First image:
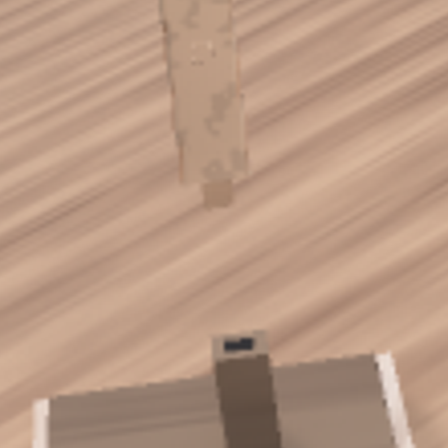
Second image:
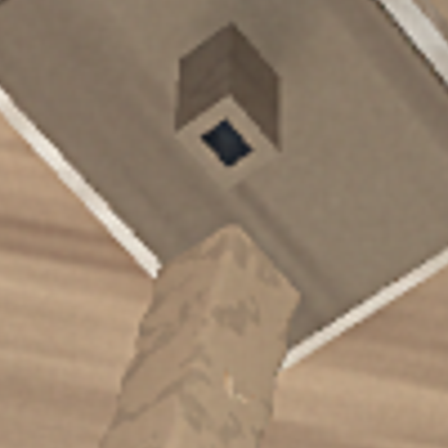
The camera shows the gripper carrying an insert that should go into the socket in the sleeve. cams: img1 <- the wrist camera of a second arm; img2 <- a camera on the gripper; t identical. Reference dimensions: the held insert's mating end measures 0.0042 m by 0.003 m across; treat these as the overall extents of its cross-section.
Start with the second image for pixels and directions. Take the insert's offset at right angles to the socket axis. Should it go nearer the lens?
No
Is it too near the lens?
Yes
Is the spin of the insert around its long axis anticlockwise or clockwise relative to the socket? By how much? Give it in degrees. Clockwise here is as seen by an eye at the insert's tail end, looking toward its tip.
Unclear from this view: somewhere between 22° clockwise and 6° anticlockwise. A closer look or another angle would help.
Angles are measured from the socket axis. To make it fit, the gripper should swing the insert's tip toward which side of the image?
Left
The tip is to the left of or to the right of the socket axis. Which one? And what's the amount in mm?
1 mm right
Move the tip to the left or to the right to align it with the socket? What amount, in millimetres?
1 mm left
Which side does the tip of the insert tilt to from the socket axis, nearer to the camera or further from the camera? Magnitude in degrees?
5° nearer
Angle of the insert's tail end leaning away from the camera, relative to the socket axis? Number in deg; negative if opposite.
5
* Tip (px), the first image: [219, 204]
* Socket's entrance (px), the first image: [239, 345]
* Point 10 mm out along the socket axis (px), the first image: [230, 285]
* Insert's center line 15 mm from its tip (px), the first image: [207, 100]
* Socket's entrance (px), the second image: [227, 143]
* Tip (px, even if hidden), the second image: [236, 254]
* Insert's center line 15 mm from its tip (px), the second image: [208, 353]
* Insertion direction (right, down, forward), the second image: [0.08, -0.57, 0.82]
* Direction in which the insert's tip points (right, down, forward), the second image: [0.22, -0.62, 0.75]
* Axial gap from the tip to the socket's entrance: 24 mm
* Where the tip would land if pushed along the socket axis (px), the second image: [239, 132]
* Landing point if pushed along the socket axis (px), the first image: [241, 351]
